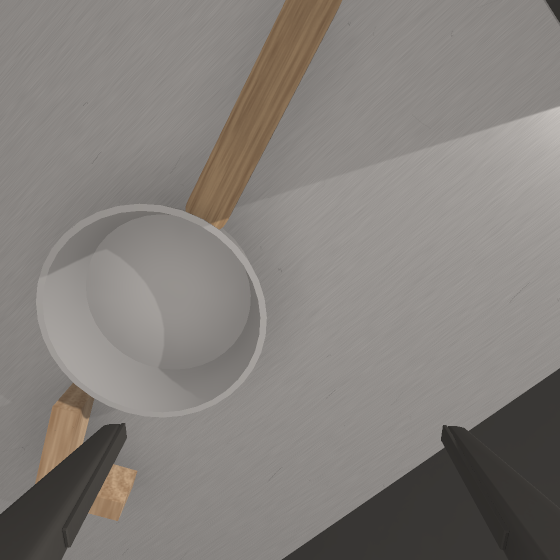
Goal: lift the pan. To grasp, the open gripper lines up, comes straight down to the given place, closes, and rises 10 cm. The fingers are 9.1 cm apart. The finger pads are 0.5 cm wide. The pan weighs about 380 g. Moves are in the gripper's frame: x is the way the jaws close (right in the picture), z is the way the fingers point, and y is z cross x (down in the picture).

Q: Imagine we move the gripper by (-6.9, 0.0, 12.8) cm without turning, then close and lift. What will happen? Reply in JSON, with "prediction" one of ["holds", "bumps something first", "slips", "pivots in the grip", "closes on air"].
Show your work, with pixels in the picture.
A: Open fingertips: (80, 288) and (239, 289)
Their height above the table: 2.2 cm
Way in: a finger hits the pan at (255, 295).
Answer: {"prediction": "bumps something first"}
